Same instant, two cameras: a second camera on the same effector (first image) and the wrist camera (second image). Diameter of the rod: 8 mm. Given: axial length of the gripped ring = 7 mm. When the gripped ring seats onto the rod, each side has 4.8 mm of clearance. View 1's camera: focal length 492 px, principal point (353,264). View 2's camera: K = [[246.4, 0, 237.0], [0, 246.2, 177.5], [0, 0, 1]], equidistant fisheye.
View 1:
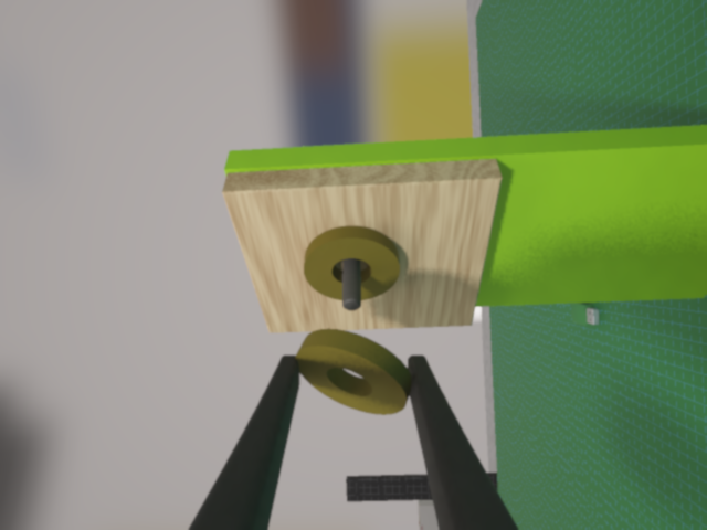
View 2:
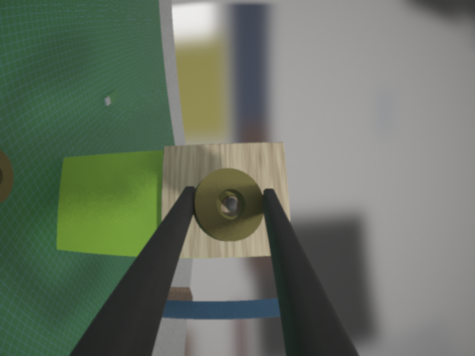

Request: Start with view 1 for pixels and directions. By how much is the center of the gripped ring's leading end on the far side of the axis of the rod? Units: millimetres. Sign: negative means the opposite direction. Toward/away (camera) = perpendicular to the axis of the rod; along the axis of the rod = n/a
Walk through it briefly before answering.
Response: Leading end at (357,364), rod at (351,306)
Gap along the axis ≈ 31.4 mm
Pushed straight on, it lands at (356,296)
Its miss has a component of 9.5 px nearer to the camera
Scale that way ≈ 1.49 px/mm
Offset = 9.5 / 1.49 = 6.4 mm
Final answer: -6.4

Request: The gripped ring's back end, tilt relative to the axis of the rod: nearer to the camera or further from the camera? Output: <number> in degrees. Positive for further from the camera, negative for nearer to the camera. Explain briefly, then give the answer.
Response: Leading end at (357,364)
10 mm back along its center line: (346,388)
If it were straight, that would be at (357,390)
The difference has a component of 0.4 px further from the camera
At about 1.37 px/mm, that's 0.4 / 1.37 = 0.3 mm
Its back end leans asin(0.3 / 10) = 2° that way, so its leading end points nearer to the camera
Final answer: 2

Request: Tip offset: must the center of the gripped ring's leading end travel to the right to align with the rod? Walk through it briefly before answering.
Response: Leading end at (357,364), rod at (351,306)
Gap along the axis ≈ 31.4 mm
Pushed straight on, it lands at (356,296)
Its miss has a component of 4.7 px to the right
Scale that way ≈ 2.43 px/mm
Offset = 4.7 / 2.43 = 1.9 mm
Final answer: No

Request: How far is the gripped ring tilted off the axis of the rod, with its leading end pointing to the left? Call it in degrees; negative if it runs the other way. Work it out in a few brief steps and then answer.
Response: Leading end at (357,364)
10 mm back along its center line: (346,388)
If it were straight, that would be at (357,390)
The difference has a component of 10.6 px to the left
At about 2.85 px/mm, that's 10.6 / 2.85 = 3.7 mm
Its back end leans asin(3.7 / 10) = 22° that way, so its leading end points to the right
Final answer: -22
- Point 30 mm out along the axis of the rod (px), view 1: (351,370)
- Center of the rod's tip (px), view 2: (231,202)
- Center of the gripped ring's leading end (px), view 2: (226,205)
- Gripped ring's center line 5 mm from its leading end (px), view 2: (229,204)
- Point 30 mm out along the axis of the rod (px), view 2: (230,195)
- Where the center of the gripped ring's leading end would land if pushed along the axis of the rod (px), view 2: (228,211)
